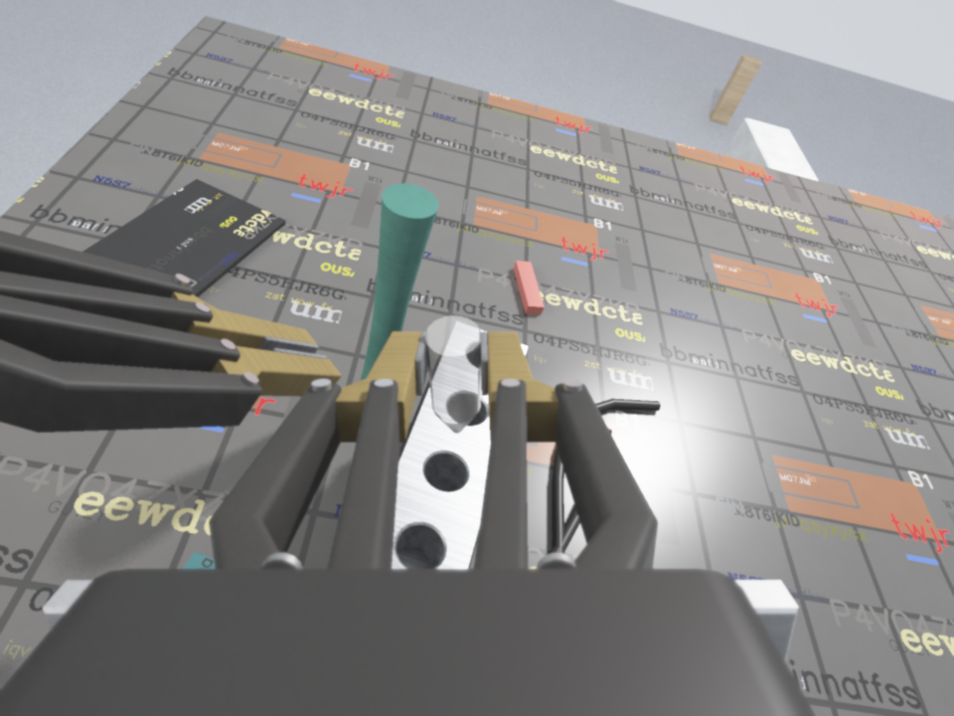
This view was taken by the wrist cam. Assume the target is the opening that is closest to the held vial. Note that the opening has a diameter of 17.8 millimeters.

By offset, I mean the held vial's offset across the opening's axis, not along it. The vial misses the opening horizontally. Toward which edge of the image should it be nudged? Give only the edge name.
right
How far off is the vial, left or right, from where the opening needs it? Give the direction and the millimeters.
2 mm left
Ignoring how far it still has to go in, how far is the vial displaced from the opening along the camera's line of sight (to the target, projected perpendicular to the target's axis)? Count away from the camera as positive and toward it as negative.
-2 mm
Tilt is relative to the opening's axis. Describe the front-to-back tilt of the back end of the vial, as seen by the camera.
Leaning toward the camera
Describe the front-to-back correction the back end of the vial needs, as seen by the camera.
Leaning away from the camera
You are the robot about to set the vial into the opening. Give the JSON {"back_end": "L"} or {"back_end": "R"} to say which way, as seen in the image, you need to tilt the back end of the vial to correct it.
{"back_end": "R"}
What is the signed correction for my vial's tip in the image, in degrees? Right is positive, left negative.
-13°
